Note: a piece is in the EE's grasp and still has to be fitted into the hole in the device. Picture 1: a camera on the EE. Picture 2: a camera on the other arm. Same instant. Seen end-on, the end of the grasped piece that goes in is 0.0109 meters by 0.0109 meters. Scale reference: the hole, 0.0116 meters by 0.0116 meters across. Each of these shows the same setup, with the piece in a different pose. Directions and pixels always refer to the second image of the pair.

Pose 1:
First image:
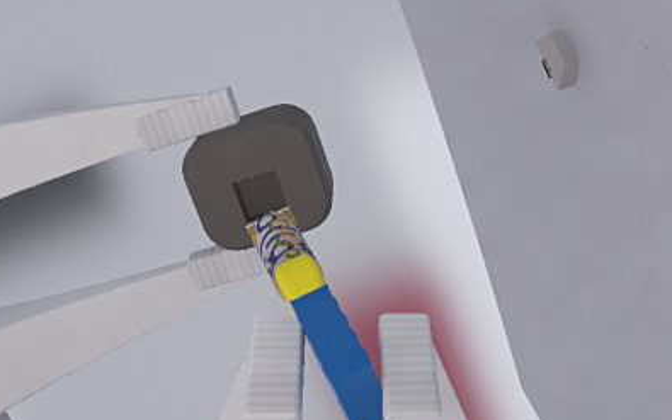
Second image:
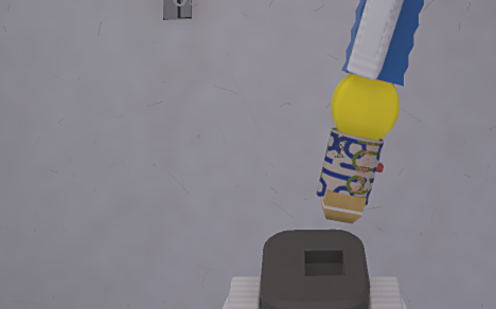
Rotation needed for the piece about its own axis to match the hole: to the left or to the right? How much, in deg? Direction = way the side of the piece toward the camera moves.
2° left

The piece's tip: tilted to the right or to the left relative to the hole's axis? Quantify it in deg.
12° left

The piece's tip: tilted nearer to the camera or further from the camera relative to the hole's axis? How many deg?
17° nearer

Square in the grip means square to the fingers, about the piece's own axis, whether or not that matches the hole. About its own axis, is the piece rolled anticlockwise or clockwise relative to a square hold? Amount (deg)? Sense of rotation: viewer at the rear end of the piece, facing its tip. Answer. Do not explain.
18° anticlockwise

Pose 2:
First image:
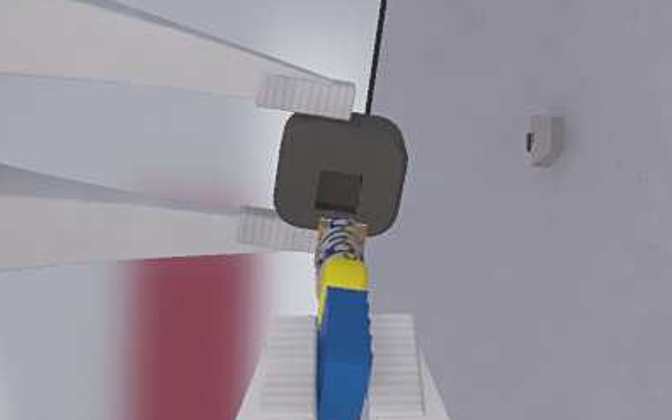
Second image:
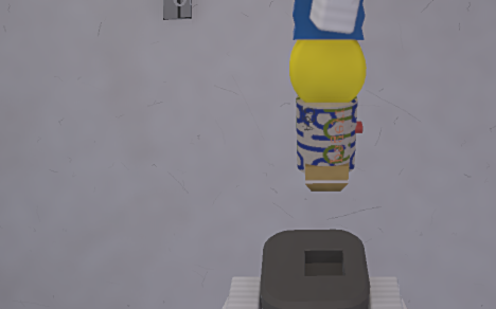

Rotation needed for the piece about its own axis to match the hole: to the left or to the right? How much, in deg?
0°

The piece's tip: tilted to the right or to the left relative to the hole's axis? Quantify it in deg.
0°

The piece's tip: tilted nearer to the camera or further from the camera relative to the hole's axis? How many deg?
0°

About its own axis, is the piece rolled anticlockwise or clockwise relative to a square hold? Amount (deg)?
10° clockwise

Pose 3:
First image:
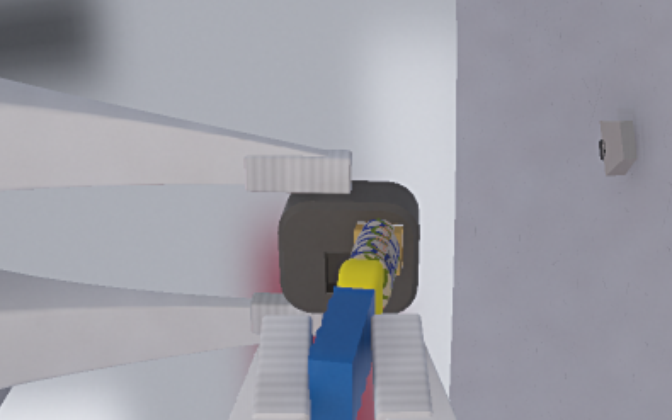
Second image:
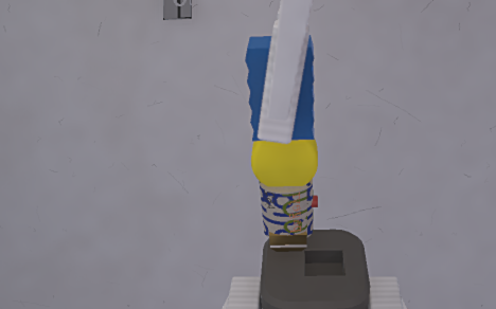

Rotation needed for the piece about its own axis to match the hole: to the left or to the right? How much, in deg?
0°

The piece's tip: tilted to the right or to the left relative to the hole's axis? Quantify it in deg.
0°

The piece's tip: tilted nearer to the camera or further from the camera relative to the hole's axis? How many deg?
6° further

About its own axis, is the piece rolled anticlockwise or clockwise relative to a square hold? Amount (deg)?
0°

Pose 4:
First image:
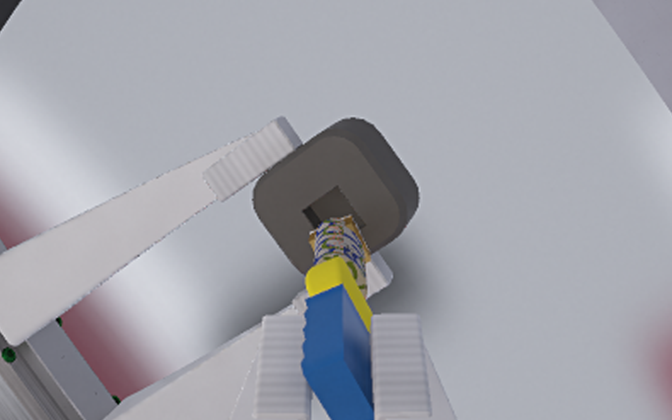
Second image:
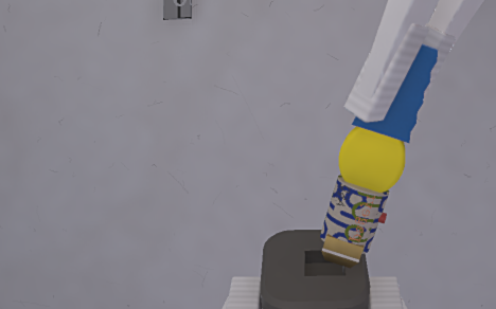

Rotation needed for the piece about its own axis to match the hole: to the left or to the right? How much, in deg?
13° right

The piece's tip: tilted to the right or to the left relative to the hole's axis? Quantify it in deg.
14° left

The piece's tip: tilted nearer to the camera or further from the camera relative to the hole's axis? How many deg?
11° nearer

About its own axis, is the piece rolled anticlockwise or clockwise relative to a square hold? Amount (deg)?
25° anticlockwise

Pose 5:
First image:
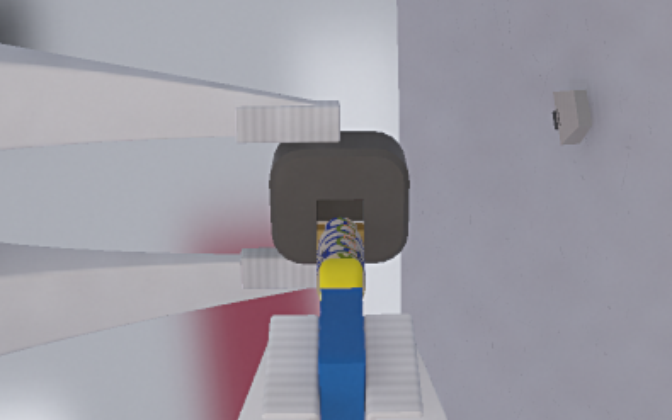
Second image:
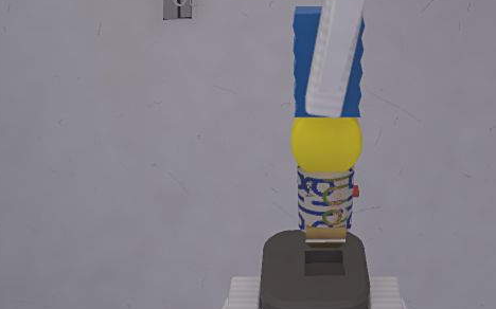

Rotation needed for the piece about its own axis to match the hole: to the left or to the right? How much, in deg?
0°

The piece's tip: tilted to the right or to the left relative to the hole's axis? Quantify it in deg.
0°

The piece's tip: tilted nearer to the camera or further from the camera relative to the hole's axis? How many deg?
0°

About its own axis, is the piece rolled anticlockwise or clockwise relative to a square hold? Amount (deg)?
0°

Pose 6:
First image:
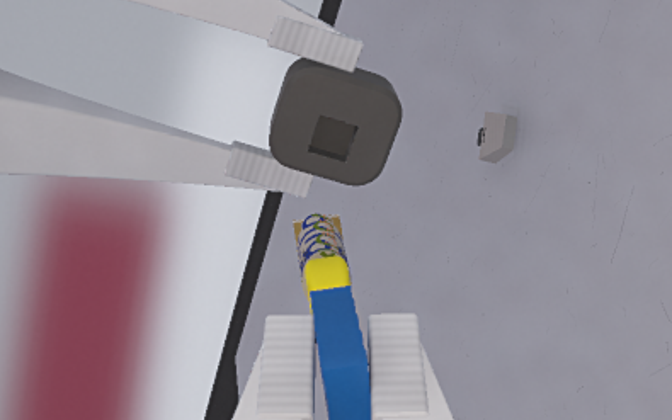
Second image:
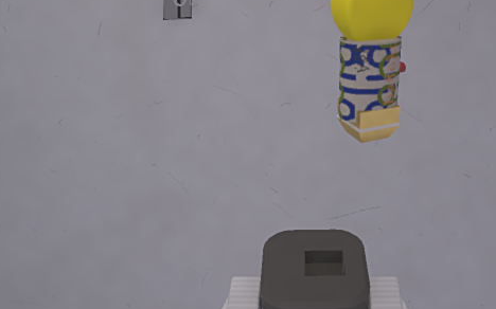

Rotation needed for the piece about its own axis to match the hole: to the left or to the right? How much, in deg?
25° left

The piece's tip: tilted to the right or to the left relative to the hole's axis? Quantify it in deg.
0°

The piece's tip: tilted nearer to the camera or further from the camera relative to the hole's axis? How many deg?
3° nearer

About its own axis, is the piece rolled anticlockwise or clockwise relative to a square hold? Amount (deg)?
5° anticlockwise
